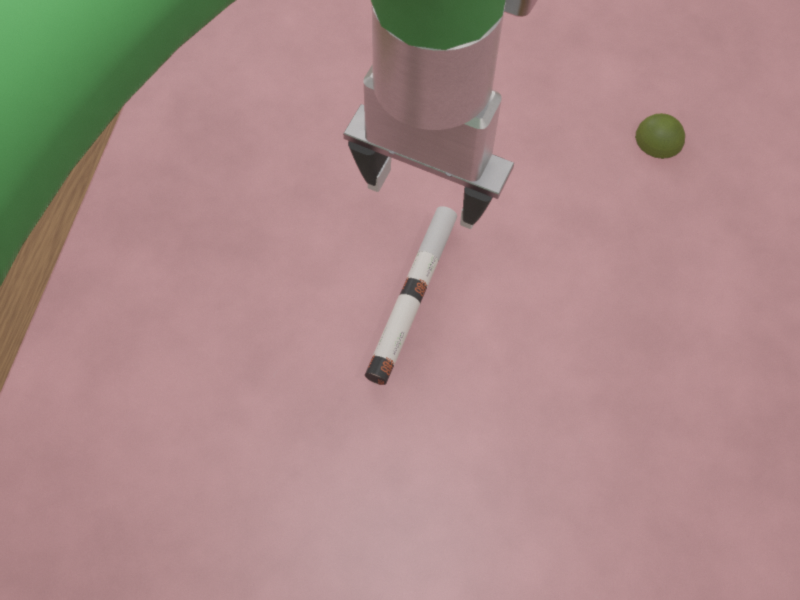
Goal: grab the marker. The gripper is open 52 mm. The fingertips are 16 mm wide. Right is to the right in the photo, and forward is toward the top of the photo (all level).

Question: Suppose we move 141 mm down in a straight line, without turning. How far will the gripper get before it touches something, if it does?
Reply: About 134 mm
